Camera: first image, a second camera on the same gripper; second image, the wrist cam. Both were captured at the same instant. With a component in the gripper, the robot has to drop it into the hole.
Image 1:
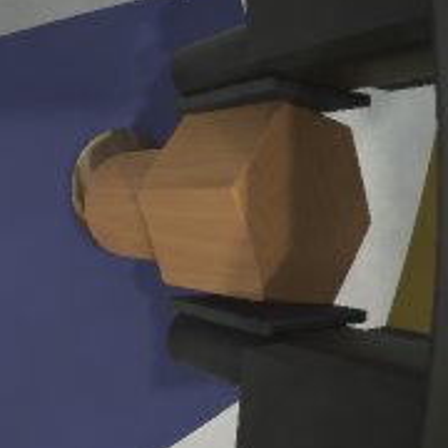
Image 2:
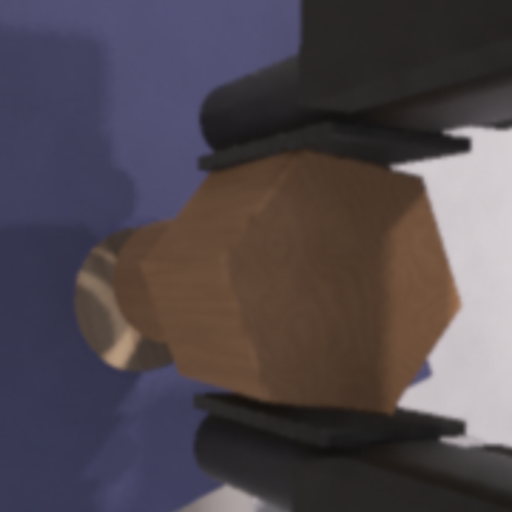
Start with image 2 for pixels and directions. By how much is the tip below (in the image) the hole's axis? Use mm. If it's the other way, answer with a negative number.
-3.7
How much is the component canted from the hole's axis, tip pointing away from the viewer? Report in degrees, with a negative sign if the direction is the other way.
2
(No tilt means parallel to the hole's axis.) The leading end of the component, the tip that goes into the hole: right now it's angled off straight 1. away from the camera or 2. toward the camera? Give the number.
1
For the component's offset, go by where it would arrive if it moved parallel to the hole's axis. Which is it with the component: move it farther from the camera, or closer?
Move it closer to the camera, 2.8 mm.
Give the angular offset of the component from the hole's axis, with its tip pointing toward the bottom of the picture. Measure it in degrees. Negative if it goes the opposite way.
0
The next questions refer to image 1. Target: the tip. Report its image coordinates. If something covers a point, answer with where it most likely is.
[124, 204]
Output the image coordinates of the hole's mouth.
[128, 189]
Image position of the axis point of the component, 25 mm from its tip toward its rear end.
[193, 205]
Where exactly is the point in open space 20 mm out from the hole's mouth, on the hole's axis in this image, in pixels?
[177, 188]
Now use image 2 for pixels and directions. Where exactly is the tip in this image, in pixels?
[166, 281]
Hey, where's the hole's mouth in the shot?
[145, 299]
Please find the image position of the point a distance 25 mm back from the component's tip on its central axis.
[228, 282]
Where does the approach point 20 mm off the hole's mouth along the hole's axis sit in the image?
[192, 302]
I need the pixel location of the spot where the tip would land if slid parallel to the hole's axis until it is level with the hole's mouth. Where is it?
[158, 281]
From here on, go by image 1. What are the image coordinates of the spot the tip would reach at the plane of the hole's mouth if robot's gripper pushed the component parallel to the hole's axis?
[117, 204]
